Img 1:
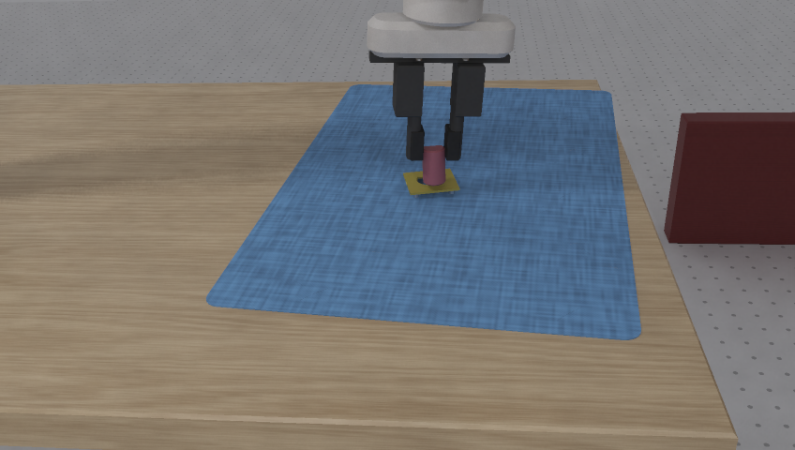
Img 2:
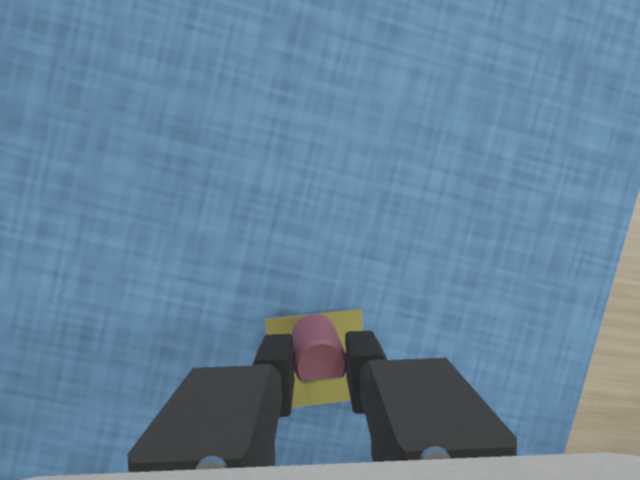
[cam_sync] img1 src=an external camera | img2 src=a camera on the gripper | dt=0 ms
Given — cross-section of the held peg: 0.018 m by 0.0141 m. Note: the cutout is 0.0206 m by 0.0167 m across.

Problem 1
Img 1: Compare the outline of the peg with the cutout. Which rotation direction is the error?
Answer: Clockwise
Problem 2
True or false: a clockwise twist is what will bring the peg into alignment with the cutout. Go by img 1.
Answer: False
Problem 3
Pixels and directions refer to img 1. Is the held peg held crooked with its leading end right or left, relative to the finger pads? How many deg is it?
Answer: right, 5 degrees
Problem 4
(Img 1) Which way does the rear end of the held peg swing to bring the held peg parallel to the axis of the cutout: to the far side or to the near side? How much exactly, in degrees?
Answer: near side, 4 degrees
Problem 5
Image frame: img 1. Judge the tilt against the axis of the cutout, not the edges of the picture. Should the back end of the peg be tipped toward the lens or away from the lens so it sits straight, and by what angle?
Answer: Toward the lens, 4°
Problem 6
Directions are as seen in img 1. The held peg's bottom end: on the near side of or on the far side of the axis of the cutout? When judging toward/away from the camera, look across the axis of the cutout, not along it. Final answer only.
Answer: near side
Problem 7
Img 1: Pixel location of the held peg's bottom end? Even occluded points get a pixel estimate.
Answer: (434, 182)
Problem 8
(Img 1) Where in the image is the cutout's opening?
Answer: (429, 179)
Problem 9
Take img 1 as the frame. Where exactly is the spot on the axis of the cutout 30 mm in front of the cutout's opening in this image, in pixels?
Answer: (429, 145)
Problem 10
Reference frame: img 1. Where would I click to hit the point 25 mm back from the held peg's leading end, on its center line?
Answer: (433, 152)
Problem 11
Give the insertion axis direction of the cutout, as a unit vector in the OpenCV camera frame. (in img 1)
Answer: [0.04, 0.87, 0.49]
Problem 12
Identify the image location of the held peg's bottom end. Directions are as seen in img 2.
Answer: (313, 334)
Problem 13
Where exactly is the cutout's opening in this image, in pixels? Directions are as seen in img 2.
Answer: (318, 366)
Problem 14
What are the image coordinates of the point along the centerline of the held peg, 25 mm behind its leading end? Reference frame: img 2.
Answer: (320, 360)
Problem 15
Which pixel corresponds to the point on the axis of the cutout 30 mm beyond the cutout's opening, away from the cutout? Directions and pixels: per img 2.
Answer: (326, 398)
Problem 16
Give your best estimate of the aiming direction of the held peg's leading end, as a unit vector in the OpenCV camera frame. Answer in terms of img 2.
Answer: [-0.10, -0.14, 0.99]
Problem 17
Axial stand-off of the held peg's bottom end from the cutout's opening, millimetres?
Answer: 4 mm
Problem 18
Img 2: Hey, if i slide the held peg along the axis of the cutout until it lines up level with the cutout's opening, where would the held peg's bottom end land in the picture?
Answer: (313, 331)
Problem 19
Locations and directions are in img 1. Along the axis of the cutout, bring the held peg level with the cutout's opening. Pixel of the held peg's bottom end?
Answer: (434, 186)
